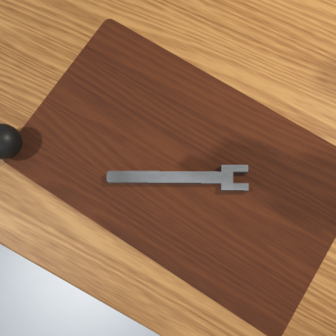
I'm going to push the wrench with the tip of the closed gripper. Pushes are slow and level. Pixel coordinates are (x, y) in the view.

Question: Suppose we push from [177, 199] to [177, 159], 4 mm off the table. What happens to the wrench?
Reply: It slides, and turns clockwise by about 25° (seen from above).
